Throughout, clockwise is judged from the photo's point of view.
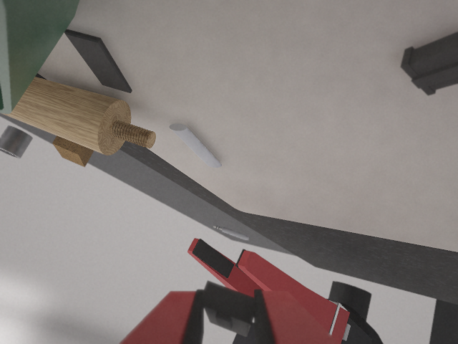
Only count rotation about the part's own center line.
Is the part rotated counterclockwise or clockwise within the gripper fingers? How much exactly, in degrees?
Clockwise, 20°
